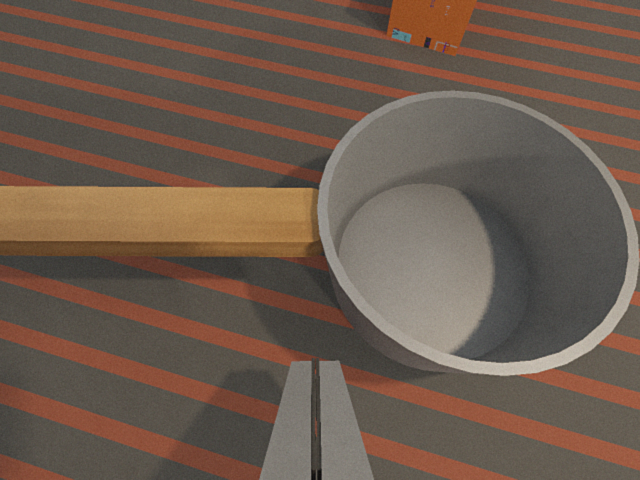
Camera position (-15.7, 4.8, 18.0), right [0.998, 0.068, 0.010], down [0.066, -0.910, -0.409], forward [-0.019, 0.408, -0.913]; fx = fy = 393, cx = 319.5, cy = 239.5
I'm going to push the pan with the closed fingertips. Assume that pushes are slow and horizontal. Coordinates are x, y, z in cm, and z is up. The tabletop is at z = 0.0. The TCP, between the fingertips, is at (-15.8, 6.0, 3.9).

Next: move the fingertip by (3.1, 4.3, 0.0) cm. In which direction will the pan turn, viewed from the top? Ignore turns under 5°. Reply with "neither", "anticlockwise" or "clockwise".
neither

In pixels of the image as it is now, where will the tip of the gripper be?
(403, 264)

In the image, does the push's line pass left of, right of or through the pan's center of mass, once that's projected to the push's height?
Through it
